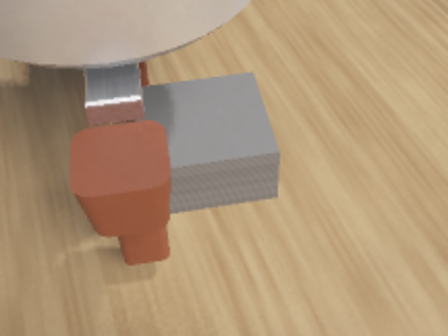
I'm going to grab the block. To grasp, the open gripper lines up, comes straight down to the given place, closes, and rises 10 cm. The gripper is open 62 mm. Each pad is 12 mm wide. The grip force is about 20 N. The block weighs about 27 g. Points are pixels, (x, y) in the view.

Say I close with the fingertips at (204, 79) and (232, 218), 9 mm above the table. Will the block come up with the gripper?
Yes
